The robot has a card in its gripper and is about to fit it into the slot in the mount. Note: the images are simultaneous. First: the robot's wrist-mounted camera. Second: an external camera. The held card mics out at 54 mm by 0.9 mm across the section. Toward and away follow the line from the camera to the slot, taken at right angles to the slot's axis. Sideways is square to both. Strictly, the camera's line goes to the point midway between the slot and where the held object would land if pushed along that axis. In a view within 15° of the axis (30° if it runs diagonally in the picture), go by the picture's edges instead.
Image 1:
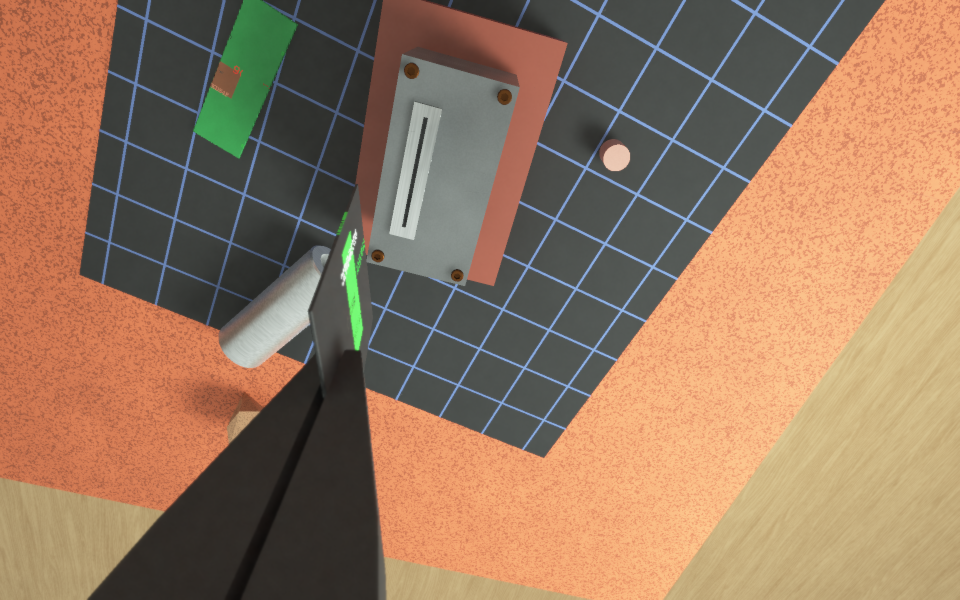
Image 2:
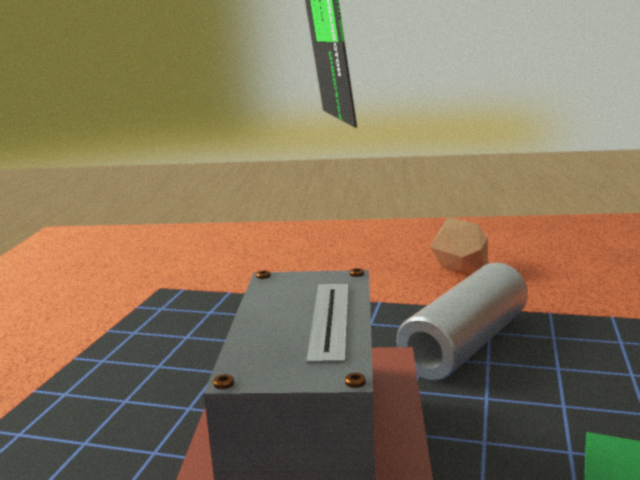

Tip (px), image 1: (364, 255)
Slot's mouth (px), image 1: (414, 175)
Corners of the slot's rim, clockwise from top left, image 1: (423, 117), (427, 118), (405, 227), (401, 226)
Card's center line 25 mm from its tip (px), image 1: (357, 287)
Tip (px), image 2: (338, 118)
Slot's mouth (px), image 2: (329, 317)
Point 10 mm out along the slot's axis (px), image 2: (328, 293)
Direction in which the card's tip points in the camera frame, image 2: [0.16, 0.93, 0.32]
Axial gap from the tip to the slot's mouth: 74.1 mm
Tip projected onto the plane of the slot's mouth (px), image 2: (345, 304)
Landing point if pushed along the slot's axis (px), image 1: (397, 194)
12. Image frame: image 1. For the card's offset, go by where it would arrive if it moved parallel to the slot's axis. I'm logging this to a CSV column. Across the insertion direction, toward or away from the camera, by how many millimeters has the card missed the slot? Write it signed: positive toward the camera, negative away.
-12.6
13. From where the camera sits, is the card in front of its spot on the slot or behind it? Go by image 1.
behind
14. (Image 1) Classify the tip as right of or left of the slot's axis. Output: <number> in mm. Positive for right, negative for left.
-2.5
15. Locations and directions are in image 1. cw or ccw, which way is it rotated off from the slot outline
ccw
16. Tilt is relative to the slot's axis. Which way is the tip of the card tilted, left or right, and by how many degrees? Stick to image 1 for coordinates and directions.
Left, 6 degrees
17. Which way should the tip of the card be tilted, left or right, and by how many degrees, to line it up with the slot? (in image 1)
Right, 6 degrees
